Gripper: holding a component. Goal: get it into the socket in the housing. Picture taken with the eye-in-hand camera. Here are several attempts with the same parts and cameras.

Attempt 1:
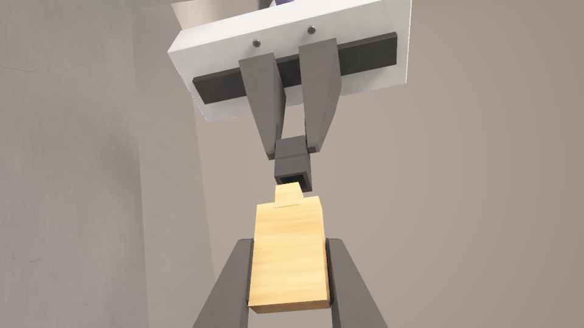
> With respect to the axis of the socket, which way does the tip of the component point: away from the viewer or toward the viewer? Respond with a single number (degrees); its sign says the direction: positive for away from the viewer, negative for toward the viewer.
-1
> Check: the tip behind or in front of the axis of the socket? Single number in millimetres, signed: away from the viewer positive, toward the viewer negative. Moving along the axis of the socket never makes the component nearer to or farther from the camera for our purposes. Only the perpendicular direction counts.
0.9
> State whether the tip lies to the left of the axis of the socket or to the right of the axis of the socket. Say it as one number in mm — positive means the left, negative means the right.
1.7

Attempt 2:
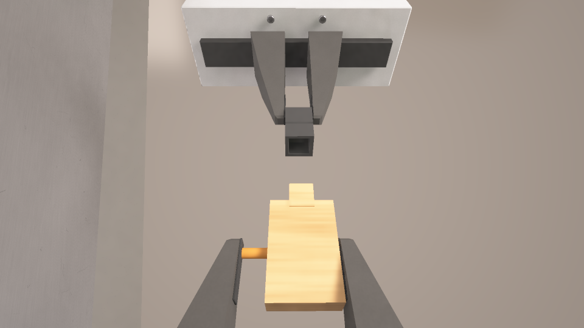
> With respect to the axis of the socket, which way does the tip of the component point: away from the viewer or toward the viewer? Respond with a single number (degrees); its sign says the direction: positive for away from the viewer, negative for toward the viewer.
0
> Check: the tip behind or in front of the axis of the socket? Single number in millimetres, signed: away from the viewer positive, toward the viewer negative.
0.0
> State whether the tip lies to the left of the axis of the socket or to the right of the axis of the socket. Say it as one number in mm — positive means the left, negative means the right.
0.0

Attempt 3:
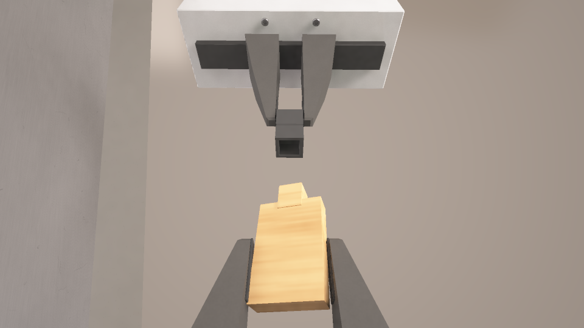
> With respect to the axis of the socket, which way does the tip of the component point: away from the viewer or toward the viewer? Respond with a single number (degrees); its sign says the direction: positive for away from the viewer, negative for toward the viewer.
0
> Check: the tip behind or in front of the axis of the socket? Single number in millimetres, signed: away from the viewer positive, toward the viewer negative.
-1.8
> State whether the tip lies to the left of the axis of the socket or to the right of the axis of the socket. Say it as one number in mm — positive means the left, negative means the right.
-2.1

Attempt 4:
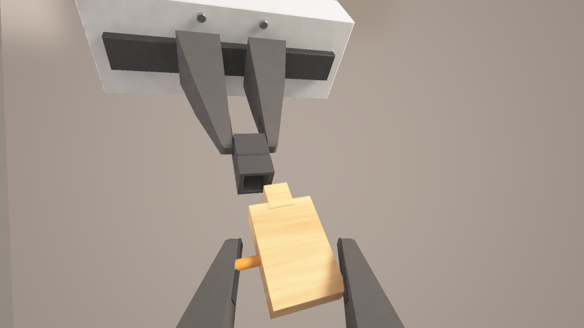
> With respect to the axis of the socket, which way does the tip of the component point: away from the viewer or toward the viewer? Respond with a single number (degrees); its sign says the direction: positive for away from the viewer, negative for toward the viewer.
1
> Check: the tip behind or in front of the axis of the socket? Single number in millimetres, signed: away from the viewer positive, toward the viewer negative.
5.1
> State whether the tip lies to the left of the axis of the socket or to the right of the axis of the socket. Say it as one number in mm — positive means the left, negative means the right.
-6.7

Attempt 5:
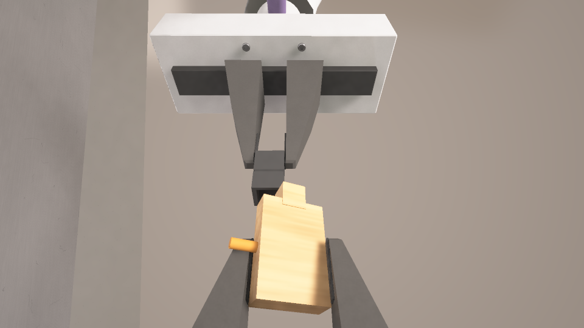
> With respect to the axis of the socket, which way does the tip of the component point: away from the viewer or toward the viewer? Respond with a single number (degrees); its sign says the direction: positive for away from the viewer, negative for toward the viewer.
0
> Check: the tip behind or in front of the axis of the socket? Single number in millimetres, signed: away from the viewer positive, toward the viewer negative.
-7.1
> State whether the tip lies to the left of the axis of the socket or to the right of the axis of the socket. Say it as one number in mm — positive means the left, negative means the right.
-9.3

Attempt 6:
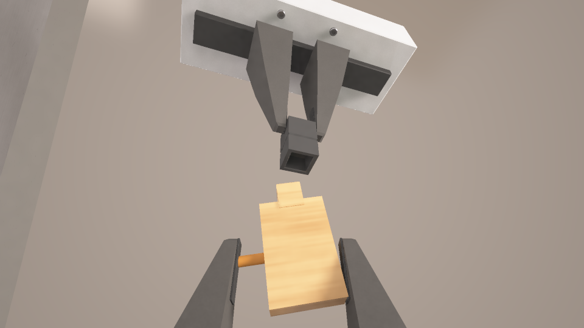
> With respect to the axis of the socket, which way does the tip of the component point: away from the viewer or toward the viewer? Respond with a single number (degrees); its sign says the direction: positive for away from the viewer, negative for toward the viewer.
-2
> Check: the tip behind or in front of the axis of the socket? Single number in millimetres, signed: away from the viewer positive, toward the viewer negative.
3.3
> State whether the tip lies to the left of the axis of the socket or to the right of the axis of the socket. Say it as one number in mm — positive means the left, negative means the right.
5.0

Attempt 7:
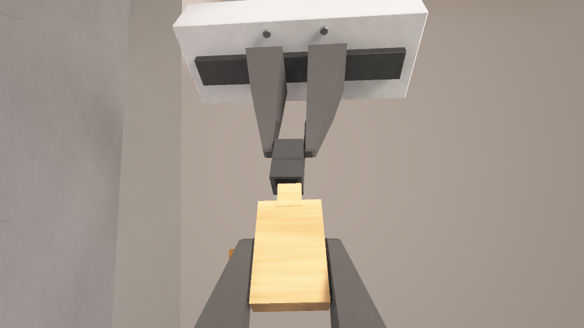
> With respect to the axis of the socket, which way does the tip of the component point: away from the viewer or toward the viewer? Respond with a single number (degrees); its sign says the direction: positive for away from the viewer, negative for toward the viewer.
3
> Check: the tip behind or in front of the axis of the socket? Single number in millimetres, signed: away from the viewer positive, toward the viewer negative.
-2.0
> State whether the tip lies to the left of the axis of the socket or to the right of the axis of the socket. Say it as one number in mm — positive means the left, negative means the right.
-1.5

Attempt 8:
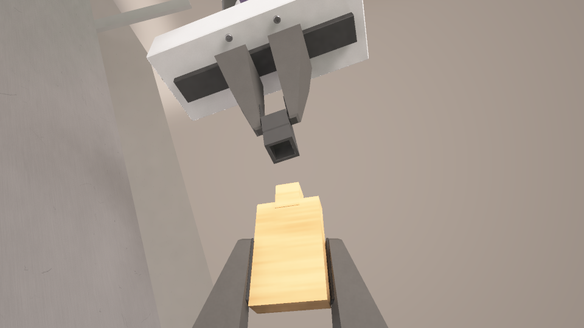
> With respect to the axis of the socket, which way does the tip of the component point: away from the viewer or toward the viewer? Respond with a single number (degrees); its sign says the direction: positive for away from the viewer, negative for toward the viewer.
-1
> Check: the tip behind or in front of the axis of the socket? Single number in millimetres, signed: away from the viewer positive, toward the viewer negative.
-0.1
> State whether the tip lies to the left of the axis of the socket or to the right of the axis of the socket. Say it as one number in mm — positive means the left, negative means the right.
0.0
